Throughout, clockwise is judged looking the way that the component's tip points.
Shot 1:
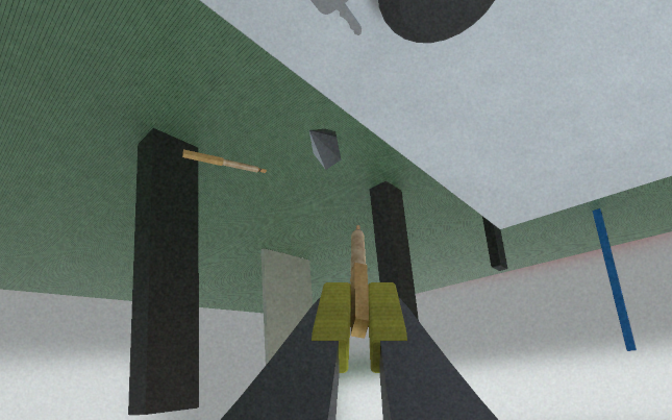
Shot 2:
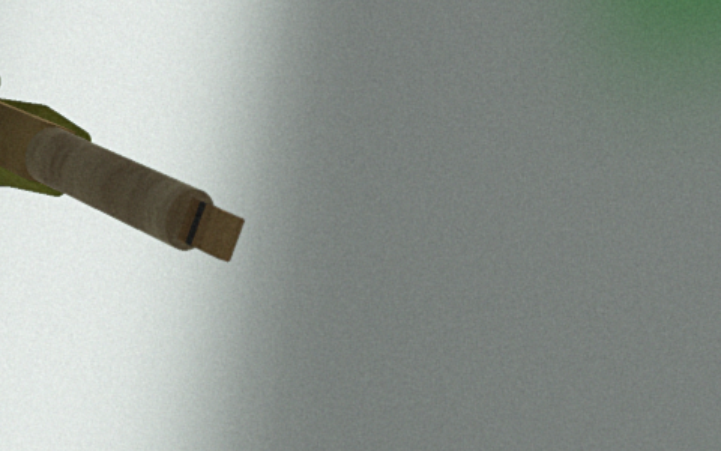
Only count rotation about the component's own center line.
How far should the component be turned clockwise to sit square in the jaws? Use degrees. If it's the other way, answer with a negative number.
-13.1

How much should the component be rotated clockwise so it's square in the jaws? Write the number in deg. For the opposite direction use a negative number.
-13.1
